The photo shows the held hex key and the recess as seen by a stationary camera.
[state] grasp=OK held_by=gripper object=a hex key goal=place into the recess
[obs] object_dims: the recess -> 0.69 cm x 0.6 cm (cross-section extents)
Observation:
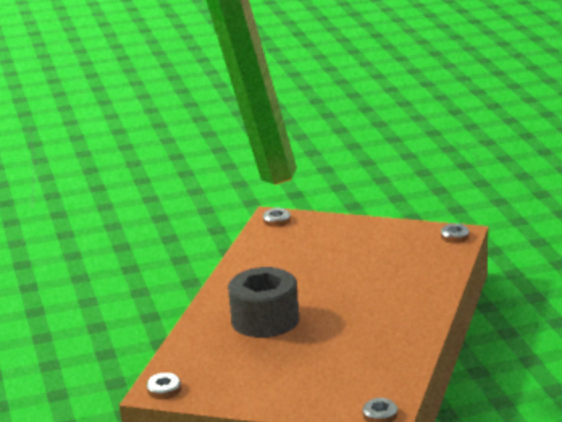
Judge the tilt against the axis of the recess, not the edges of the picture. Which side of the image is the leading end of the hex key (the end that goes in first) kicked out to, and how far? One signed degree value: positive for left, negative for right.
-11°

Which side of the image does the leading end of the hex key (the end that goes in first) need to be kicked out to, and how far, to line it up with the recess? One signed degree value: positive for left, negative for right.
11°

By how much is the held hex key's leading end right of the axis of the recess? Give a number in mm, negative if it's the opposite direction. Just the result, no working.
4.3

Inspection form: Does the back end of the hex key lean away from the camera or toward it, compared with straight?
The back end leans 5° toward the camera.

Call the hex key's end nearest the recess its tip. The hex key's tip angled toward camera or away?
away

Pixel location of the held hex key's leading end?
(279, 176)

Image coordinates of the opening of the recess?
(262, 282)

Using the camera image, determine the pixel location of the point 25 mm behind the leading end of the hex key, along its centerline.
(238, 35)

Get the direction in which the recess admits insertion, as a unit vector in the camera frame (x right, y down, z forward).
[0.02, 0.84, 0.54]

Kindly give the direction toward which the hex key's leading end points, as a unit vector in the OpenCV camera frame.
[0.20, 0.77, 0.61]

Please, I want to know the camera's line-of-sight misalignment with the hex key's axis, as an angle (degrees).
61°

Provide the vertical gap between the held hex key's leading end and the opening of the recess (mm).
19.7 mm

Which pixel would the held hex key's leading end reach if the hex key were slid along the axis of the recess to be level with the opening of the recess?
(287, 281)
